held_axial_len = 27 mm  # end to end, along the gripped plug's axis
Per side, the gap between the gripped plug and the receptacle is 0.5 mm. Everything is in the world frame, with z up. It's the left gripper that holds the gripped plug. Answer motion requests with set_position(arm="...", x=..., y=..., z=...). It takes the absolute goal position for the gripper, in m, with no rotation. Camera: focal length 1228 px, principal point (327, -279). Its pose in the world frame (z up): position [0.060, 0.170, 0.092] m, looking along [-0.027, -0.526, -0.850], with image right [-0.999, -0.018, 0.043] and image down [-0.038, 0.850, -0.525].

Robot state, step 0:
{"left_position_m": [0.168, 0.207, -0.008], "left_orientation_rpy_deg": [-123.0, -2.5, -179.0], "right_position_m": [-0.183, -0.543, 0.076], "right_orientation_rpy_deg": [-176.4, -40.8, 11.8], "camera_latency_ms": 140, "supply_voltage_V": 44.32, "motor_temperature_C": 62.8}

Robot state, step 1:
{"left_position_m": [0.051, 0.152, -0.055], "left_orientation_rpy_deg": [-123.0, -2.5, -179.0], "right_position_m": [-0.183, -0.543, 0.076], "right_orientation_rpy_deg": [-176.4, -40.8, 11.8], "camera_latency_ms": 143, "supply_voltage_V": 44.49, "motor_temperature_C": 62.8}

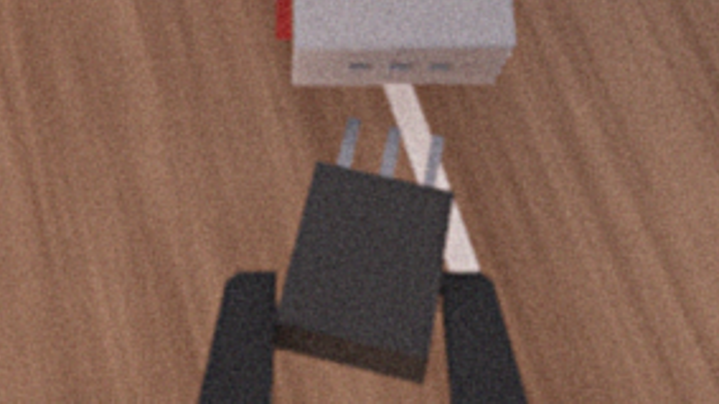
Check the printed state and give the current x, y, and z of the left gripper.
[0.051, 0.152, -0.055]
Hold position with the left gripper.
set_position(arm="left", x=0.051, y=0.152, z=-0.055)
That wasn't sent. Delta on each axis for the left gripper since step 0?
[-0.117, -0.055, -0.047]
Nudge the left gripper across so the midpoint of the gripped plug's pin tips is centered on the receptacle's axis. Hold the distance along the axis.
set_position(arm="left", x=0.050, y=0.152, z=-0.055)
